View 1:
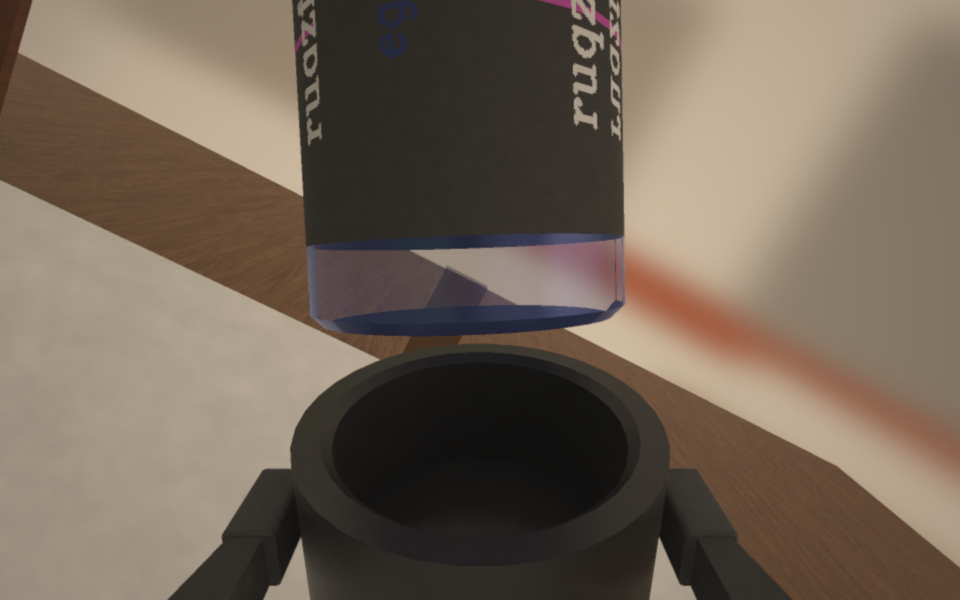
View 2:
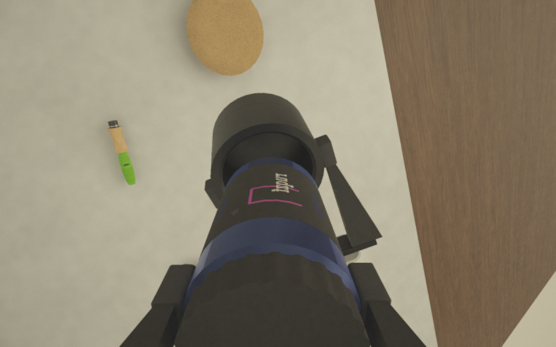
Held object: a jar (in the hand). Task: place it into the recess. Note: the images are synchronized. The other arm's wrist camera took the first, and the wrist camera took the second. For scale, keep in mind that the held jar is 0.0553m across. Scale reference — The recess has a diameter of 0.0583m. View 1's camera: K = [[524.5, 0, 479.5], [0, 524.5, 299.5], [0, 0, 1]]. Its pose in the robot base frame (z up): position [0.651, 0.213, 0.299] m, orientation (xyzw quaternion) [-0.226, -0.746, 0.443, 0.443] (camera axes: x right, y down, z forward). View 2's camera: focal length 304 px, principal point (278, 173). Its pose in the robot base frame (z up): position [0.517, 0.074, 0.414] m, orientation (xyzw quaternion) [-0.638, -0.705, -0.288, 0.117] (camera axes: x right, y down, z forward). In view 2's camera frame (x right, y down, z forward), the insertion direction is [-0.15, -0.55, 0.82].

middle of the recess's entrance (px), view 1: (480, 419)
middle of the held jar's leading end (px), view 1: (468, 316)
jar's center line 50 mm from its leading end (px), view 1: (458, 35)
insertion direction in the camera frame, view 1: [0.00, 0.94, 0.34]
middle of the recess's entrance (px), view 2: (268, 175)
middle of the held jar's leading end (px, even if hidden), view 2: (271, 202)
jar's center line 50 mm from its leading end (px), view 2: (271, 252)
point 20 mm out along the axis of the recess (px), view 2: (273, 195)
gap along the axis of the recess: 2.31 cm
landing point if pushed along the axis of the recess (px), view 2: (266, 179)
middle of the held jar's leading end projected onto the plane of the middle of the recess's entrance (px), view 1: (469, 424)

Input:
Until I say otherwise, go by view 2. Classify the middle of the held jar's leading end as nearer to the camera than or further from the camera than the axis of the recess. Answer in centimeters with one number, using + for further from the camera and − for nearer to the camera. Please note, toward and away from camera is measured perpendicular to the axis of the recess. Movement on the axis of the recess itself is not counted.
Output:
+0.23

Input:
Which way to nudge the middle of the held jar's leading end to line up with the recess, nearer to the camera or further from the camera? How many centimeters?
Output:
nearer, 0.23 cm

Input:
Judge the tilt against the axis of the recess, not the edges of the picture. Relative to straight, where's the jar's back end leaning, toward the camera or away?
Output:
It's leaning toward the camera.

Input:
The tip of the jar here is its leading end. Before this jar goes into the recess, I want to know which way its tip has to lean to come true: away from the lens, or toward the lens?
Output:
Toward the lens

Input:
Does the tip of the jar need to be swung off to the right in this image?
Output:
No.

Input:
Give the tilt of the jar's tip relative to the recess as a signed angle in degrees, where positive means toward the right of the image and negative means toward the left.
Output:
+5°

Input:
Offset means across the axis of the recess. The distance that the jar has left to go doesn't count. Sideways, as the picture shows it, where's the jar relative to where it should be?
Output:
Too far left

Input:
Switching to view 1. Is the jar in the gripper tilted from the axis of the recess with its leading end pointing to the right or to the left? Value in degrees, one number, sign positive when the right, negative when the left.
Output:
+2

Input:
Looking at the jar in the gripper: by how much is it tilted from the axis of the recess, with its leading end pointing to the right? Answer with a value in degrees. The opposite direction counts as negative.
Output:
+2

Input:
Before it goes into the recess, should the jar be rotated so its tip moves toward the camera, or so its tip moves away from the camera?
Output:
It should be rotated so its tip moves away from the camera.

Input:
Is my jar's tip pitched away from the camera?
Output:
No.
